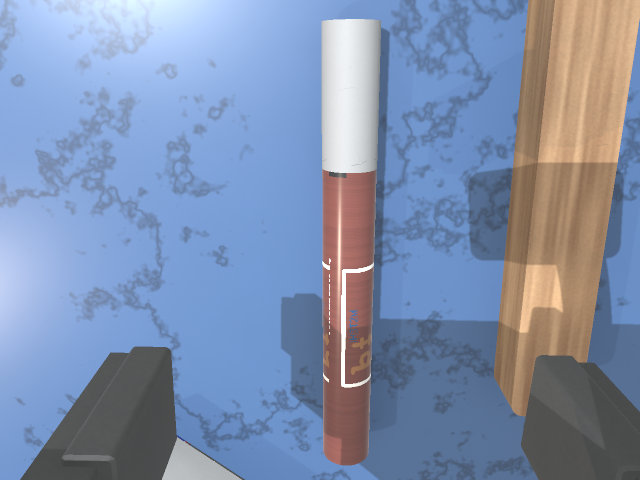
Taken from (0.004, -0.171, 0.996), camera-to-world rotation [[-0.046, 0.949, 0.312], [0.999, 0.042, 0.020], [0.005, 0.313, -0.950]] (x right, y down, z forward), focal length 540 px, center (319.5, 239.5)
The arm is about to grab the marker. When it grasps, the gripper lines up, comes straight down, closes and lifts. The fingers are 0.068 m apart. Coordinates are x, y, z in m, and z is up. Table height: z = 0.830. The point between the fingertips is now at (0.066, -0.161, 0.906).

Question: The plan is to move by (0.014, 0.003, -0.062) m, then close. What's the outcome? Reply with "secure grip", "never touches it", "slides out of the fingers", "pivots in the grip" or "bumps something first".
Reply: slides out of the fingers
